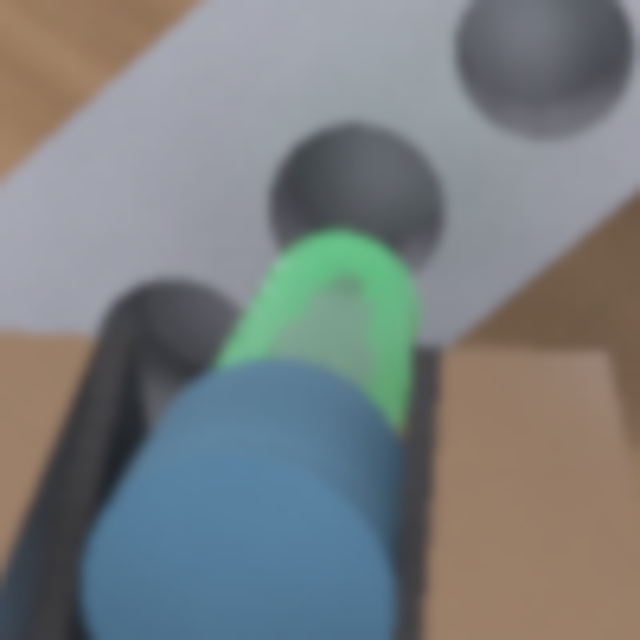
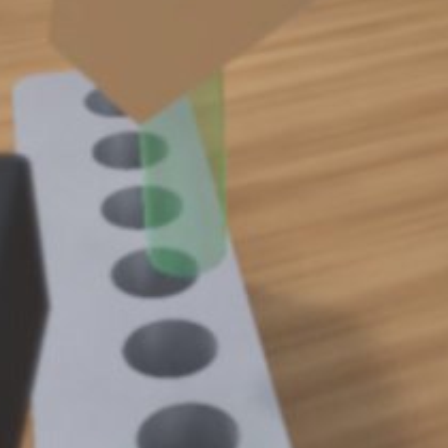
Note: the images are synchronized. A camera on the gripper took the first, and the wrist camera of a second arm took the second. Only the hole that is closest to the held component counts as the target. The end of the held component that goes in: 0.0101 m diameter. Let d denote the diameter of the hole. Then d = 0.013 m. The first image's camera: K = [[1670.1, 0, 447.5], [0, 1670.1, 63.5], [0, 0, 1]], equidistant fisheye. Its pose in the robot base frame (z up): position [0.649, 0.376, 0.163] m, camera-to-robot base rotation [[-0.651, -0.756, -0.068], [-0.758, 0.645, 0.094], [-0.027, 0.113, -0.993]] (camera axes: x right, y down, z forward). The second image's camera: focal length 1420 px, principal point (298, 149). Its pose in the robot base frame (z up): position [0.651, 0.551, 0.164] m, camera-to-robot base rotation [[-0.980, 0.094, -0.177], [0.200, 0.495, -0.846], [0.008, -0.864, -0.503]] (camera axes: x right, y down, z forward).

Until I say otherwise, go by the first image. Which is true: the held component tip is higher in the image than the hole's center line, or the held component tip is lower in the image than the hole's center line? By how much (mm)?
Lower, 3.1 mm
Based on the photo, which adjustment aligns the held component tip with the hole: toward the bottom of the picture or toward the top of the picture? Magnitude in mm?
Up, 3.1 mm
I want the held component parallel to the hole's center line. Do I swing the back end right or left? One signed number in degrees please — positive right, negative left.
0.0
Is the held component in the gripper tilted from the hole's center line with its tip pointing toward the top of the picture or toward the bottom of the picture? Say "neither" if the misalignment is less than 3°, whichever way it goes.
neither
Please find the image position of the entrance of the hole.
(355, 210)
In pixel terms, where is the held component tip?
(340, 308)
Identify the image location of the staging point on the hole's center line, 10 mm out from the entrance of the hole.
(343, 240)
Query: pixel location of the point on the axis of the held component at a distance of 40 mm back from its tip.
(251, 558)
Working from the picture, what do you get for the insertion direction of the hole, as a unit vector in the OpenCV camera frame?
[0.03, -0.11, 0.99]
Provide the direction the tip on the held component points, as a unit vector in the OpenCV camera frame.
[0.03, -0.11, 0.99]
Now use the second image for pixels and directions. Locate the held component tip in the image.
(187, 255)
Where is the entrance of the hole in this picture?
(170, 348)
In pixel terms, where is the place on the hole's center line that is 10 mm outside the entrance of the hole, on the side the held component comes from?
(167, 287)
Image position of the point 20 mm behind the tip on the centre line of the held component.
(181, 119)
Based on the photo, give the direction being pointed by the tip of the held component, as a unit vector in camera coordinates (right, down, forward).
[-0.01, 0.86, 0.50]
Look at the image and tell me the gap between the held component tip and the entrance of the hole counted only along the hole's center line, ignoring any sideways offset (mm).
15.9 mm
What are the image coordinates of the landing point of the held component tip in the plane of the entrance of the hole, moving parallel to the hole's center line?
(190, 354)
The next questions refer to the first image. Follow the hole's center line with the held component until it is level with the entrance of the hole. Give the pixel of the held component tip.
(360, 252)
